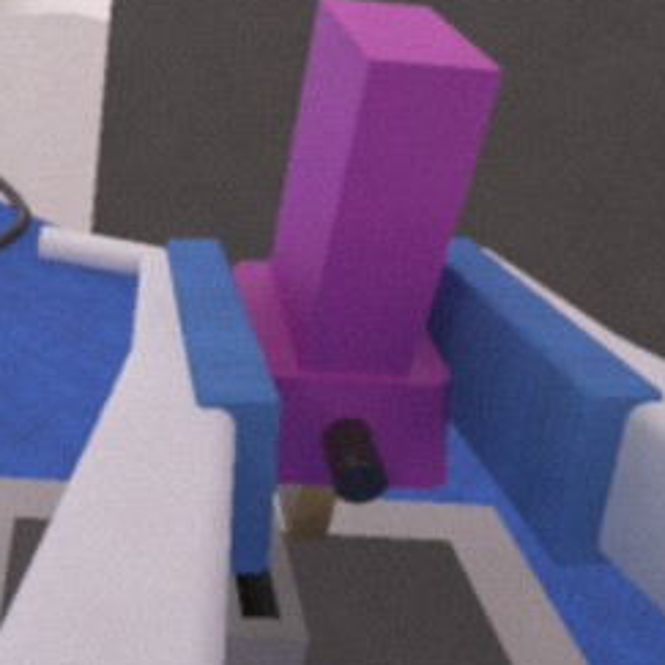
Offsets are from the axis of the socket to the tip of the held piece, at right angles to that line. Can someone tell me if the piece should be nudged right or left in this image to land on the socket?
It should be nudged left.
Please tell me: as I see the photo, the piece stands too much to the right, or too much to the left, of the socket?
Too much to the right
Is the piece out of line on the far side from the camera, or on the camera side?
On the far side from the camera, 4.1 mm.
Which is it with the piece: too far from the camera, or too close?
Too far from the camera, 4.1 mm.
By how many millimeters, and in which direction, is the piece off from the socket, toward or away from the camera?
4.1 mm away from the camera
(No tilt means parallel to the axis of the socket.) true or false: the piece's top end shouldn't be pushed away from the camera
false
